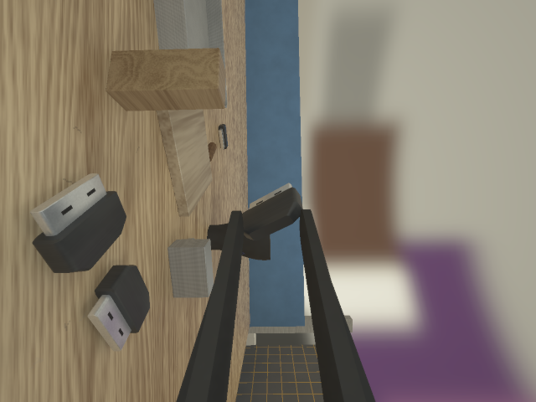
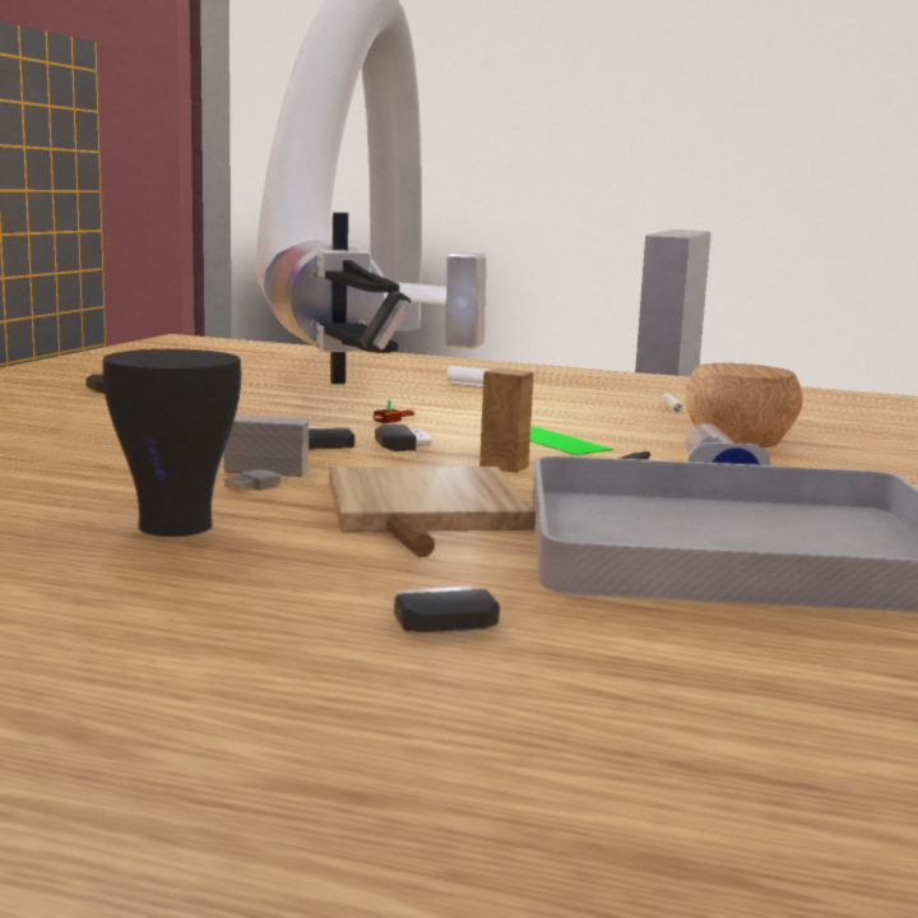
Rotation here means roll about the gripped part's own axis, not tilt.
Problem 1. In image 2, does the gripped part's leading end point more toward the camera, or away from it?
toward
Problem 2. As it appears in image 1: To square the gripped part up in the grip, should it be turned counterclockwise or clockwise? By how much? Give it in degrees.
clockwise, 32°
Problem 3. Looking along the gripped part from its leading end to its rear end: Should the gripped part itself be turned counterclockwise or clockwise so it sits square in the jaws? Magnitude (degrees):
counterclockwise, 32°
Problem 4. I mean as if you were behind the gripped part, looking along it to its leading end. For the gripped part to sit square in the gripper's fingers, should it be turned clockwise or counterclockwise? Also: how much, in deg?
clockwise, 32°
